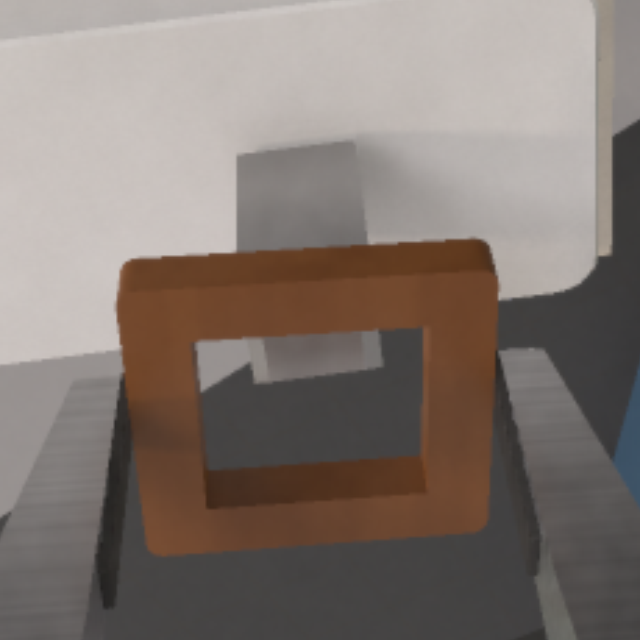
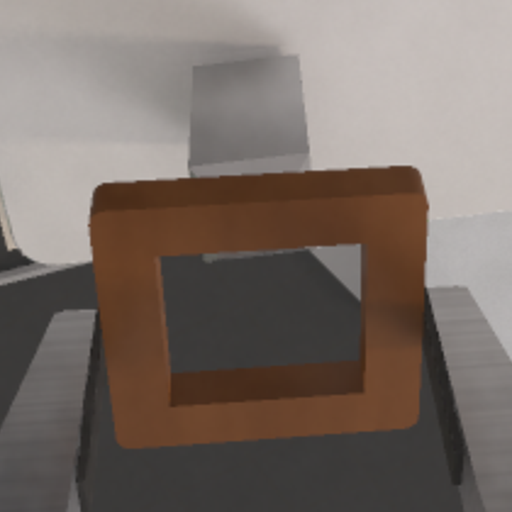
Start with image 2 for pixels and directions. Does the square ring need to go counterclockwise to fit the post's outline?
Yes

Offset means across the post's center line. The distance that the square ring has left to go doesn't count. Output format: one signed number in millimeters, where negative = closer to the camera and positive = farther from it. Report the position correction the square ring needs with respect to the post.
-3.7

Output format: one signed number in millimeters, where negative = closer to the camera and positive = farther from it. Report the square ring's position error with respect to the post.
3.7

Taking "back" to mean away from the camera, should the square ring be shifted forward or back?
forward

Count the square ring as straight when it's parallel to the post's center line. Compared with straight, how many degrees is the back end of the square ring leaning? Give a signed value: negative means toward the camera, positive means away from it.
+2°
